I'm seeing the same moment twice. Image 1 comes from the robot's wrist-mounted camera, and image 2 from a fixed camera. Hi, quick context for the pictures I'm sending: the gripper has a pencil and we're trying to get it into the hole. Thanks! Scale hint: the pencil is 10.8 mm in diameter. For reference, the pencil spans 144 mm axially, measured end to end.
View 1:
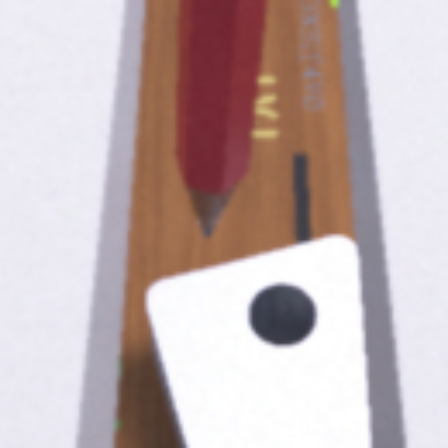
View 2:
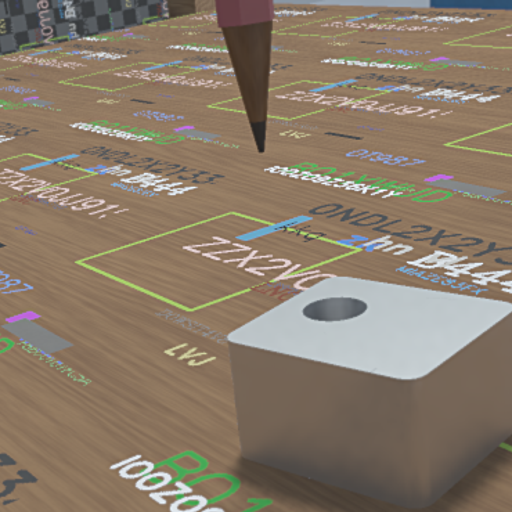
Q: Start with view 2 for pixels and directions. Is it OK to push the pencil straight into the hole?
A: Not yet. Swing the pencil's upper end 4 deg closer to the camera, pivoting on its bottom. Move the pencil 11 mm right and 7 mm farther from the camera. Then guide it straight in.
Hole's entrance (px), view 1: (282, 314)
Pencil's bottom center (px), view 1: (207, 234)
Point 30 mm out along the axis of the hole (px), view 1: (291, 251)
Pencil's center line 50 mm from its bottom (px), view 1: (218, 62)
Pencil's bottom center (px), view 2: (261, 152)
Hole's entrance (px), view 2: (334, 309)
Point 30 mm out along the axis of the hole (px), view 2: (322, 161)
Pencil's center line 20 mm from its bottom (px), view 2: (248, 40)
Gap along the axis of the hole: 35 mm
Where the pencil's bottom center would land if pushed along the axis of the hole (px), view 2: (279, 327)
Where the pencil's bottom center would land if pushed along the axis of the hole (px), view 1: (207, 309)
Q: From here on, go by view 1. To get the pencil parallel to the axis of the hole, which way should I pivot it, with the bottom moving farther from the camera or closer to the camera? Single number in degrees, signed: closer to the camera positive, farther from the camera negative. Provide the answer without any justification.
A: -4
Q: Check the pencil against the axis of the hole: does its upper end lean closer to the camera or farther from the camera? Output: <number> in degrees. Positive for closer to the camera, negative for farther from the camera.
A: -4
